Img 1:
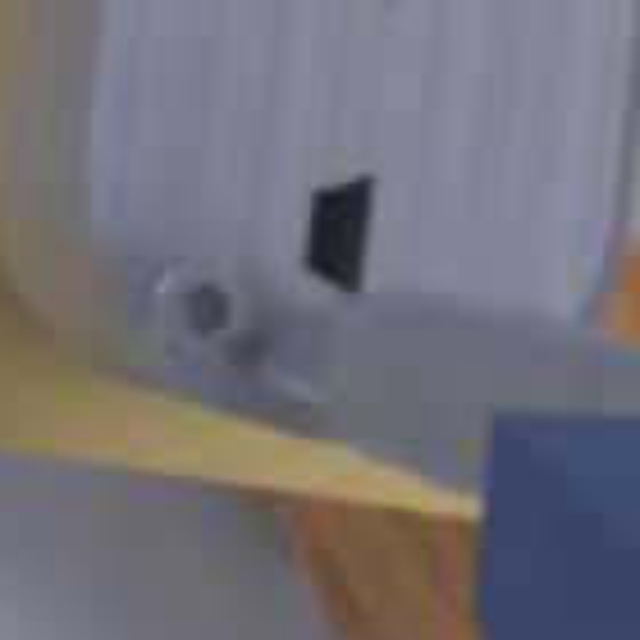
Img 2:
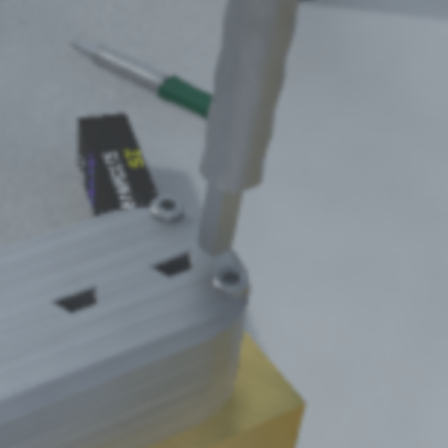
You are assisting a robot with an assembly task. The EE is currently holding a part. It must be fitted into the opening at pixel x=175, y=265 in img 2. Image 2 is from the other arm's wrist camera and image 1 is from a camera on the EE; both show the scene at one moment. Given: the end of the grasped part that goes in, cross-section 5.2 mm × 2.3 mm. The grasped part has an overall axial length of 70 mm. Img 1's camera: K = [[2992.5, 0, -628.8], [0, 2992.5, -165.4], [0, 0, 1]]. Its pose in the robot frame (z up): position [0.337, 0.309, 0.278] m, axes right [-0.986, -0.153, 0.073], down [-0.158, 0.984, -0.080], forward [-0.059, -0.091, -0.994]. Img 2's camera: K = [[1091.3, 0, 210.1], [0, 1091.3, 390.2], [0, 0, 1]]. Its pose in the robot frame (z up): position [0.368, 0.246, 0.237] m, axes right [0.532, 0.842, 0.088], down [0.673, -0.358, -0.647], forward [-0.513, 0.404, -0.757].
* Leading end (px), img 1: (304, 340)
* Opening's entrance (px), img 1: (340, 234)
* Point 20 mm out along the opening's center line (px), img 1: (531, 260)
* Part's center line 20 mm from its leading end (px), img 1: (474, 397)
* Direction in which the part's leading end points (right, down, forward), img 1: [-0.03, 0.05, 1.00]
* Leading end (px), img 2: (216, 252)
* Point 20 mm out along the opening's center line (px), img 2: (186, 142)
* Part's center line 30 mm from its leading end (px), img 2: (253, 57)
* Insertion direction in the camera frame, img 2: [-0.09, 0.65, 0.76]
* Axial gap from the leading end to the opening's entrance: 2 mm
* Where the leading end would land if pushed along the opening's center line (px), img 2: (215, 261)
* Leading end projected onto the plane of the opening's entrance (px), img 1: (291, 337)
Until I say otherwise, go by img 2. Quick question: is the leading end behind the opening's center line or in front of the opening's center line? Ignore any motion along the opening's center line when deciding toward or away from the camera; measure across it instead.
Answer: Behind
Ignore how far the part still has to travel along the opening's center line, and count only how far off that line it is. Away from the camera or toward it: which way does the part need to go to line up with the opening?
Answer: toward
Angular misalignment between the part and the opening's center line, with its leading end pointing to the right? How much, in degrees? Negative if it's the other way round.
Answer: -2.7
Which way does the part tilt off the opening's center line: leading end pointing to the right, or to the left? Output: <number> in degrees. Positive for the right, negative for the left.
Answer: -2.7
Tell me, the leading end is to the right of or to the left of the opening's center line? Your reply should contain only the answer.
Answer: Right
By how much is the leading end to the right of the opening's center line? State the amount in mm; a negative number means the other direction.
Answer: 5
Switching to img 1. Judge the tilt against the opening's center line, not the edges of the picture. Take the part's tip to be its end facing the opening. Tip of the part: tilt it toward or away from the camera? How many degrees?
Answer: Toward, 1.9°
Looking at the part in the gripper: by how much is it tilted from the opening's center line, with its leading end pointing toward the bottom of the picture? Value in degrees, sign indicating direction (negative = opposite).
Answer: -2.0
